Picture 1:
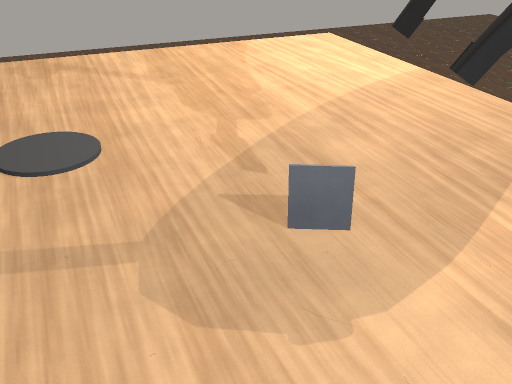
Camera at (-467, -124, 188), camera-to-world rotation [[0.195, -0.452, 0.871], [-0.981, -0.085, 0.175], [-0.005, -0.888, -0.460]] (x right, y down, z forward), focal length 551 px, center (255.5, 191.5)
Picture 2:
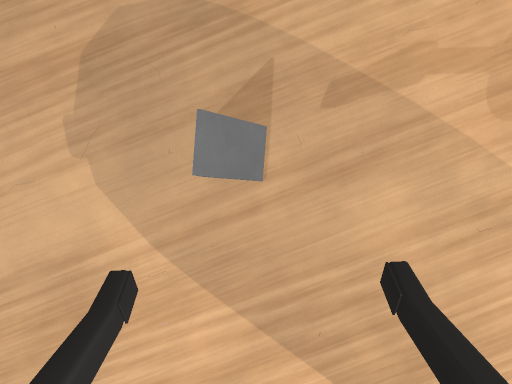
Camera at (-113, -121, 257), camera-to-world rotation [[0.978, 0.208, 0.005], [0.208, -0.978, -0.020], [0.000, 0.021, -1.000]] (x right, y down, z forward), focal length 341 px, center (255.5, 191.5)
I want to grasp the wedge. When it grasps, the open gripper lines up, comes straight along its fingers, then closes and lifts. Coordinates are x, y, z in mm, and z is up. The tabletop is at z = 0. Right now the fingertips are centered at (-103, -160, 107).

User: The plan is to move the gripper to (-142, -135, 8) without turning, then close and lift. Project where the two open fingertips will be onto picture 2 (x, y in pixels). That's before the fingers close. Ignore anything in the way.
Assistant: (137, 197) and (288, 192)

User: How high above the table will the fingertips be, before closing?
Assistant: 8 mm

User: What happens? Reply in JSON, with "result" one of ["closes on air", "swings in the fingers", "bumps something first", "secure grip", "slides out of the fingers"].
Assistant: {"result": "closes on air"}
